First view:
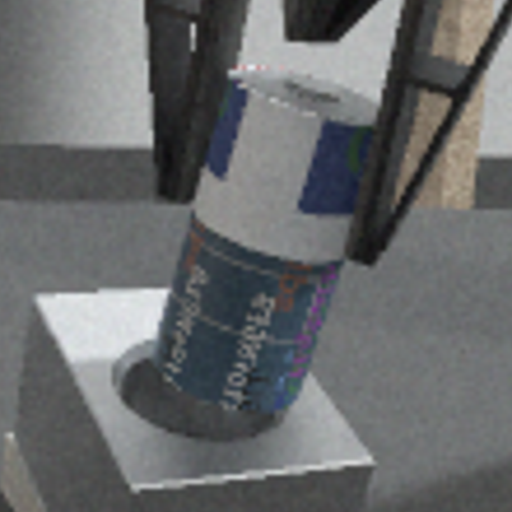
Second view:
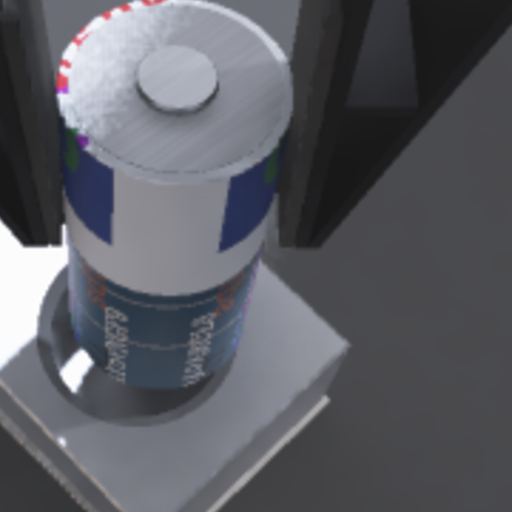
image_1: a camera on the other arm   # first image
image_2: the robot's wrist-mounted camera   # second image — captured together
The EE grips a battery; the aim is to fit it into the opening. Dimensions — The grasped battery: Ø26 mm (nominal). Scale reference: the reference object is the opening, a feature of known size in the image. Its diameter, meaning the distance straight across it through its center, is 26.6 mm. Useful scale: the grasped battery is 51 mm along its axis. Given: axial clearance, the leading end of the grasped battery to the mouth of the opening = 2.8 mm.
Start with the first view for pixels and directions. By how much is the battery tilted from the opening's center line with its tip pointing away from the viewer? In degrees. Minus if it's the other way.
-8
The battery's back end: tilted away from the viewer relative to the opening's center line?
Yes
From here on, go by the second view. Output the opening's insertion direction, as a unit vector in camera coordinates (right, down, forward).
[-0.01, 0.30, 0.95]
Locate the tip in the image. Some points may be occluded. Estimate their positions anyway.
[158, 310]
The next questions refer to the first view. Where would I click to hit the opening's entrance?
[201, 385]
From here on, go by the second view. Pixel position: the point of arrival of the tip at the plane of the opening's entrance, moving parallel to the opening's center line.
[158, 317]
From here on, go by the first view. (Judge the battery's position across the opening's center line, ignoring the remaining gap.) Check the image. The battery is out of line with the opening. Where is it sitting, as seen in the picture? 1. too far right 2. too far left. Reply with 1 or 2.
1
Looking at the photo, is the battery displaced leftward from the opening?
No
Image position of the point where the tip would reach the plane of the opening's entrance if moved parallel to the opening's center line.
[222, 387]
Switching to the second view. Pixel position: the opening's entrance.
[137, 328]
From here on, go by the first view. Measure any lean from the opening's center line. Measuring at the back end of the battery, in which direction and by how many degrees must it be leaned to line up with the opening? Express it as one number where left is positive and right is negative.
+5°
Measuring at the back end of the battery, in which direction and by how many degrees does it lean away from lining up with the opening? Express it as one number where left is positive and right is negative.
-5°
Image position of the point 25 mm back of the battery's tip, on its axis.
[267, 238]
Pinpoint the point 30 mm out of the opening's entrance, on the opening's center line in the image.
[233, 230]
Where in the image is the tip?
[225, 373]
